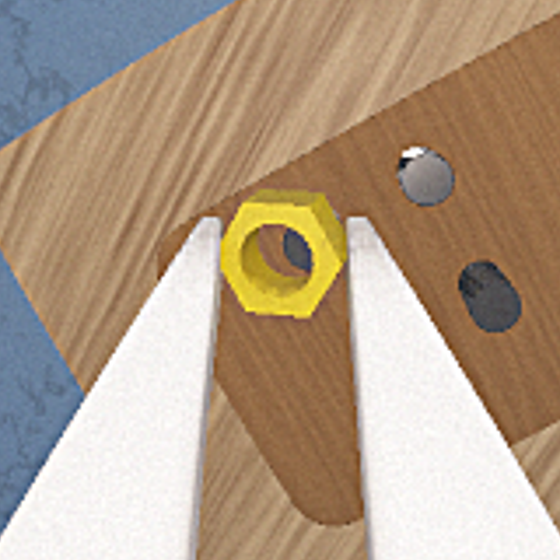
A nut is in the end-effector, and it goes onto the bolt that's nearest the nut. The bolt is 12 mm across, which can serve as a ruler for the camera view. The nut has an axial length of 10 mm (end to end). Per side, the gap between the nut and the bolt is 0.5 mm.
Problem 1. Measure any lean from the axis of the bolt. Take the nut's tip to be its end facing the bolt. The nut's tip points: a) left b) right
b
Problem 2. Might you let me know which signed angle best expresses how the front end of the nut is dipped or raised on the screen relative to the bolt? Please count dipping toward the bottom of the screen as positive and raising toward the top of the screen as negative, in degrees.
-7.7°
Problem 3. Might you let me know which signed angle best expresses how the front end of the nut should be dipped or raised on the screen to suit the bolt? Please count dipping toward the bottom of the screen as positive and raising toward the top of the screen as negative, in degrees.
+7.7°
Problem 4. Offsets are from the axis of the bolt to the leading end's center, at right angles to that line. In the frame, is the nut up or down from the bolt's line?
It's up from the line in the frame.
